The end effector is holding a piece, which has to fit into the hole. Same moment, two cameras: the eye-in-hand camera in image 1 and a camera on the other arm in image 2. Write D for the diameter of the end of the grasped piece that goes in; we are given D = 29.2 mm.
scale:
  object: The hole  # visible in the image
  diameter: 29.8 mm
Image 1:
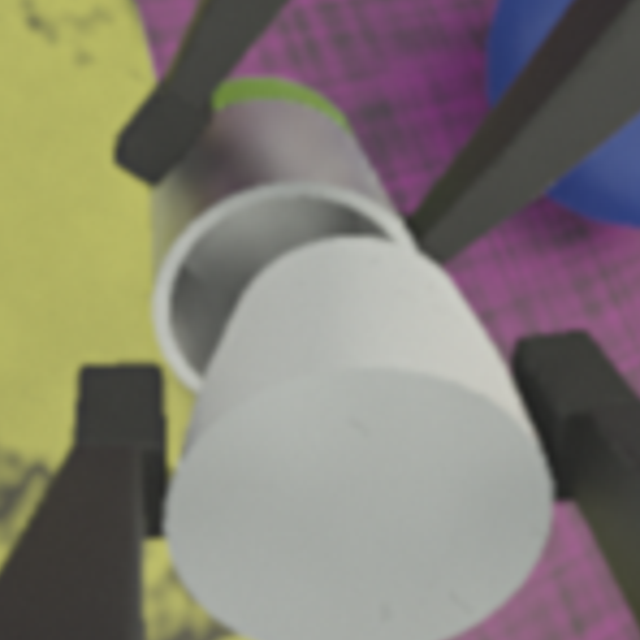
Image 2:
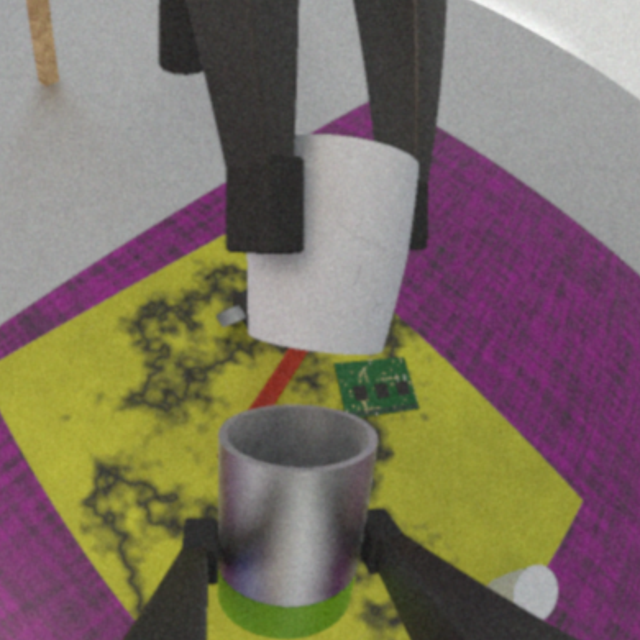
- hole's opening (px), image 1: (290, 305)
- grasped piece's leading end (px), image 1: (348, 342)
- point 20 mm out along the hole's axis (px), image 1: (313, 386)
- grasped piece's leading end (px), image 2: (315, 340)
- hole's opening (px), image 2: (298, 433)
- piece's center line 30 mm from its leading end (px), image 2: (333, 177)
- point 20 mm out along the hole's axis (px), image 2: (303, 340)
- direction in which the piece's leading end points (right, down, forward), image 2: [-0.11, 0.99, 0.03]
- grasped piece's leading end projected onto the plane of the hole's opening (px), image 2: (309, 447)
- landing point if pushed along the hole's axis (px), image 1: (319, 260)
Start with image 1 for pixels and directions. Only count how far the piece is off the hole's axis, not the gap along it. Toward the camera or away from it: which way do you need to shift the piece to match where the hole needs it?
Away
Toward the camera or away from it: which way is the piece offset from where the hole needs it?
Toward
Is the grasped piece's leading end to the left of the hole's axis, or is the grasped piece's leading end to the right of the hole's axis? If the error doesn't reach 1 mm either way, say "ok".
right
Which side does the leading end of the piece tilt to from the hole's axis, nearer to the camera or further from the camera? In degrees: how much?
further, 3°
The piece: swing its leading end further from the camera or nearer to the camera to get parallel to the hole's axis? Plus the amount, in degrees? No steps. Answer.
nearer, 3°
